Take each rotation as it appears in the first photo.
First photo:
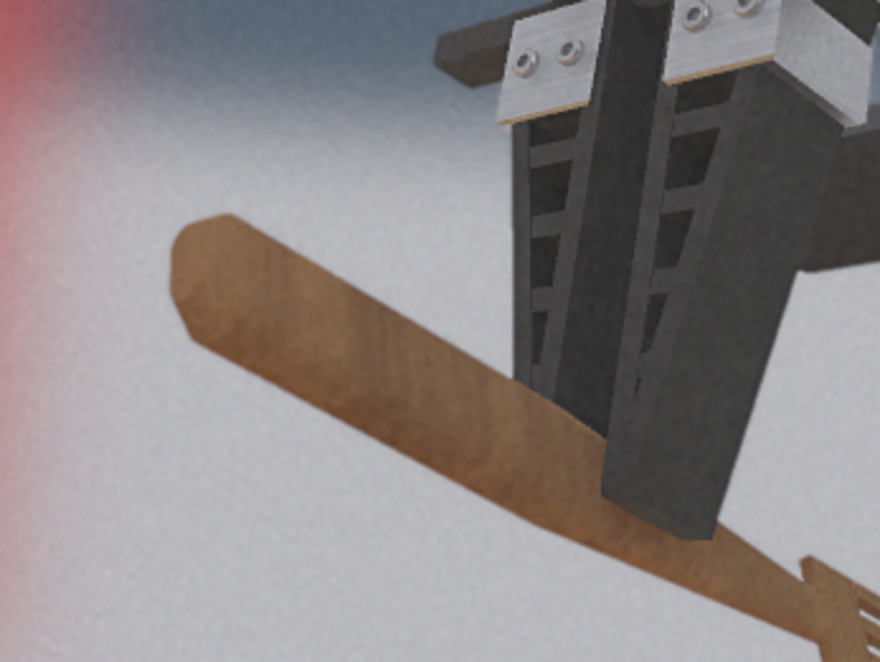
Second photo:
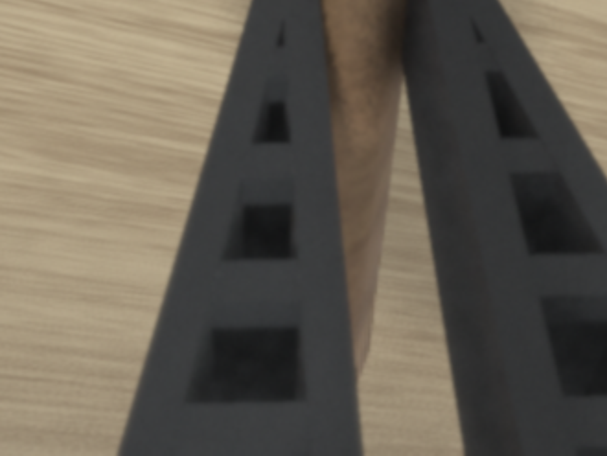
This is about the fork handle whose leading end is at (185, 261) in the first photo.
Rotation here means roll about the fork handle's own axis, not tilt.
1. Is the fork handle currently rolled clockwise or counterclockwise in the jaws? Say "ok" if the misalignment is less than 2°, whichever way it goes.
Counterclockwise

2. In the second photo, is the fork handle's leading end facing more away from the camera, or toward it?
Away

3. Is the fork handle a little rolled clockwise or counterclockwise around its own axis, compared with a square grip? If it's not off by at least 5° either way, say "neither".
Counterclockwise
